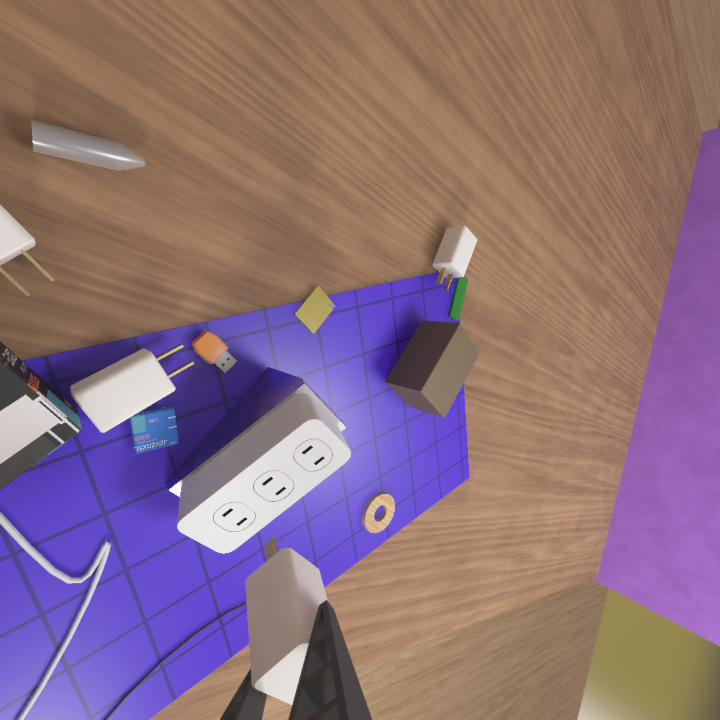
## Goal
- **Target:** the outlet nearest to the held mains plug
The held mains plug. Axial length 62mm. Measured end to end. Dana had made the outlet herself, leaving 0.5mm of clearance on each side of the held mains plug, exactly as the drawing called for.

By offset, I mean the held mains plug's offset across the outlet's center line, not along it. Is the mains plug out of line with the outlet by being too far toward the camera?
Yes
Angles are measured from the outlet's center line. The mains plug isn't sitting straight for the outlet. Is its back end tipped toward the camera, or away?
Toward
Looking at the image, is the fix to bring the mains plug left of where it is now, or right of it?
The fix is to bring it right.
